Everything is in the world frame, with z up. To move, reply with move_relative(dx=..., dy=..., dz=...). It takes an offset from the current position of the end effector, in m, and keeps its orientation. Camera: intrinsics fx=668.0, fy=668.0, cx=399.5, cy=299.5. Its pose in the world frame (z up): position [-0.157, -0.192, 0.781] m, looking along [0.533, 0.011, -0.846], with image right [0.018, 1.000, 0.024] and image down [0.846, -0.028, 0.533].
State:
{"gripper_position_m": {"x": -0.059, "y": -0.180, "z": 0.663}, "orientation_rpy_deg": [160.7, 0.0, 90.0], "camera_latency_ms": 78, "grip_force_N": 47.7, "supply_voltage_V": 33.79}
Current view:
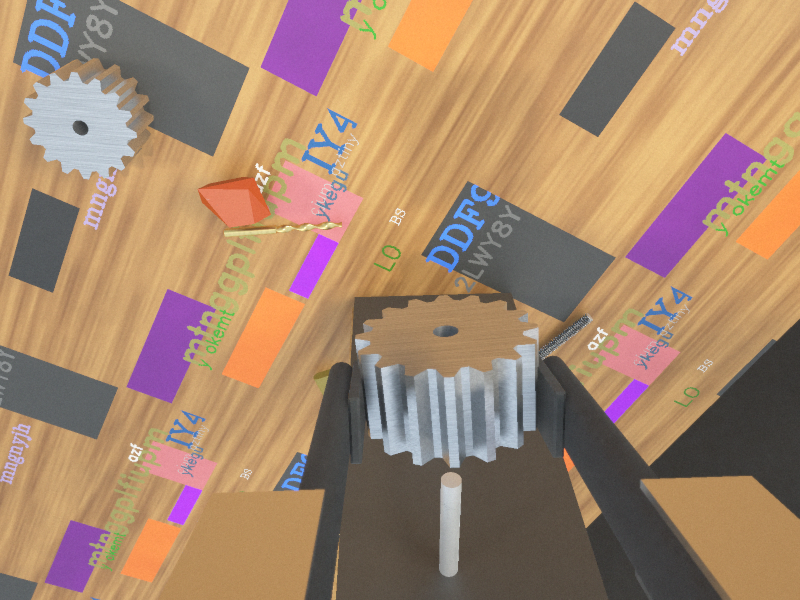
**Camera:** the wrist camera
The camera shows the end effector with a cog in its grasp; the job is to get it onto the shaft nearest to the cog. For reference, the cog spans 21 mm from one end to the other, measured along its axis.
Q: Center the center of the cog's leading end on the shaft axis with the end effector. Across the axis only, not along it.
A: move_relative(dx=0.000, dy=0.001, dz=-0.001)

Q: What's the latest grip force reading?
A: 47.7 N
